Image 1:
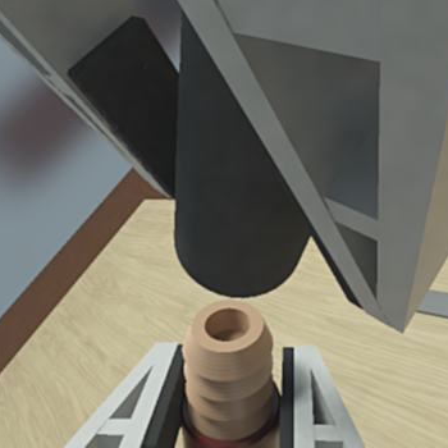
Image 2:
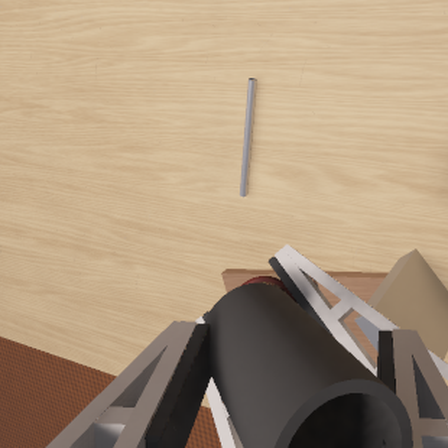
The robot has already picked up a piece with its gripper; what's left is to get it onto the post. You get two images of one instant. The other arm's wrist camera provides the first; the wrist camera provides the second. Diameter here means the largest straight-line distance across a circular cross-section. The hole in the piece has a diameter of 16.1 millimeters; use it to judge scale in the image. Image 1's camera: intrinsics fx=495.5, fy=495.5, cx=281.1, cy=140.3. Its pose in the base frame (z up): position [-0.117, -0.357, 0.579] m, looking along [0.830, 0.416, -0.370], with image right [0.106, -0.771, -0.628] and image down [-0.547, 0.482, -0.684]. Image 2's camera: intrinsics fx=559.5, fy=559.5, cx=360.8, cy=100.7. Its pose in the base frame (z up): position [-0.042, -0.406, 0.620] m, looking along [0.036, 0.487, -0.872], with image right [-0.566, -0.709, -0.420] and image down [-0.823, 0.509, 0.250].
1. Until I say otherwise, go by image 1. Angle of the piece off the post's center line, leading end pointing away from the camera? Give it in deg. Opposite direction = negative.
28
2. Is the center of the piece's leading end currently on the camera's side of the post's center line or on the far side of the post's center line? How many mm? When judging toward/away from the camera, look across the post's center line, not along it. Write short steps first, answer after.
Leading end at [239, 236], post at [227, 324]
Gap along the axis ≈ 19.3 mm
Pushed straight on, it lands at [242, 335]
Its miss has a component of 12.5 px towards the camera
Scale that way ≈ 4.38 px/mm
Offset = 12.5 / 4.38 = 2.9 mm
=> camera's side, 2.9 mm
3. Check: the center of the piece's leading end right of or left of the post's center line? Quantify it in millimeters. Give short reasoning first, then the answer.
Leading end at [239, 236], post at [227, 324]
Gap along the axis ≈ 19.3 mm
Pushed straight on, it lands at [242, 335]
Its miss has a component of 14.4 px right
Scale that way ≈ 5.98 px/mm
Offset = 14.4 / 5.98 = 2.4 mm
=> right, 2.4 mm
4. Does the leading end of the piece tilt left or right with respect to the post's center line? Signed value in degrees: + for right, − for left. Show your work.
Leading end at [239, 236]
20 mm back along its center line: [258, 155]
If it were straight, that would be at [235, 111]
The difference has a component of 19.2 px right
At about 7.84 px/mm, that's 19.2 / 7.84 = 2.4 mm
Its back end leans asin(2.4 / 20) = 7° that way, so its leading end points left
=> -7
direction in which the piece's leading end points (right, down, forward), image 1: [-0.18, 0.64, 0.75]
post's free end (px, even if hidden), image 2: [250, 321]
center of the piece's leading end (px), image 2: [251, 332]
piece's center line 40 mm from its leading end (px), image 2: [328, 438]
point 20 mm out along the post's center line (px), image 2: [231, 332]
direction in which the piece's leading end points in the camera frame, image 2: [-0.43, 0.03, 0.90]
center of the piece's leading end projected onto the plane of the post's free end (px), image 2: [266, 321]
